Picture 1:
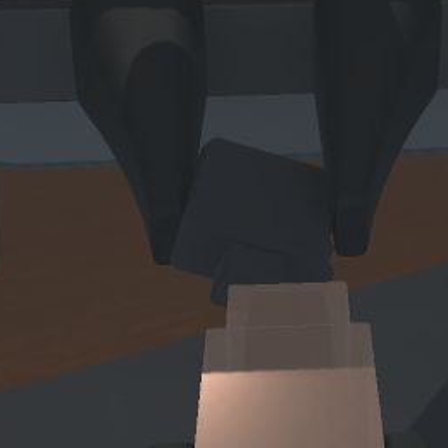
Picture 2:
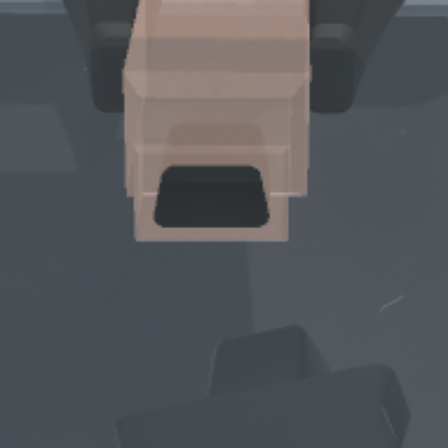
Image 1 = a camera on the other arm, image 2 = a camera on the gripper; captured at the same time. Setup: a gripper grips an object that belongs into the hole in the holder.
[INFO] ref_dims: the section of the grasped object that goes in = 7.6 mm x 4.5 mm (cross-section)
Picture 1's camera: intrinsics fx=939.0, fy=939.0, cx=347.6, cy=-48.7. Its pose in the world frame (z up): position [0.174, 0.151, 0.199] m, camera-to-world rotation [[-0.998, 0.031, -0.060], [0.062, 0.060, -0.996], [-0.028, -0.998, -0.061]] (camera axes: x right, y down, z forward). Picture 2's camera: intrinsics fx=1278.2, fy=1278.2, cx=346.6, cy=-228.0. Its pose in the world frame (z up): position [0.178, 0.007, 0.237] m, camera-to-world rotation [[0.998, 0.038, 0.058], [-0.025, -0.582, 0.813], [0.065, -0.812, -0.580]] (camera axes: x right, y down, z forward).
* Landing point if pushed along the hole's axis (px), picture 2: [270, 261]
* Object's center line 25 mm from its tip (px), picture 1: [264, 175]
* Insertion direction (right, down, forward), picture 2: [-0.04, -0.31, 0.95]
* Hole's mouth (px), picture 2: [211, 196]
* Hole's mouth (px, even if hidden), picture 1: [288, 314]
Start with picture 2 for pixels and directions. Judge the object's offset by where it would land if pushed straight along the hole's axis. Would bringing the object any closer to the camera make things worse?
No
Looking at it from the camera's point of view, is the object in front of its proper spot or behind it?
behind
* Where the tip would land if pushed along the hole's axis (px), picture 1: [245, 361]
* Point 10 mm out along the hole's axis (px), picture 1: [287, 246]
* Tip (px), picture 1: [248, 295]
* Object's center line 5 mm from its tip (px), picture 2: [262, 421]
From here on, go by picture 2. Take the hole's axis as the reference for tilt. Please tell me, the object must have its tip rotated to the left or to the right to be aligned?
To the left.
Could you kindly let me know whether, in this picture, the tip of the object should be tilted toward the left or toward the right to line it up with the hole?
The tip should be tilted toward the left.
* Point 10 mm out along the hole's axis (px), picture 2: [202, 295]
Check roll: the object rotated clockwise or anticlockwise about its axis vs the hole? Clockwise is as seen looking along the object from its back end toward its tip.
Anticlockwise
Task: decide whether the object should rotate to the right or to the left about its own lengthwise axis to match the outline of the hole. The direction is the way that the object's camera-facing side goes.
Right
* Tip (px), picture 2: [268, 356]
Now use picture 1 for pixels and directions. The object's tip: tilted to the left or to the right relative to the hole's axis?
Left
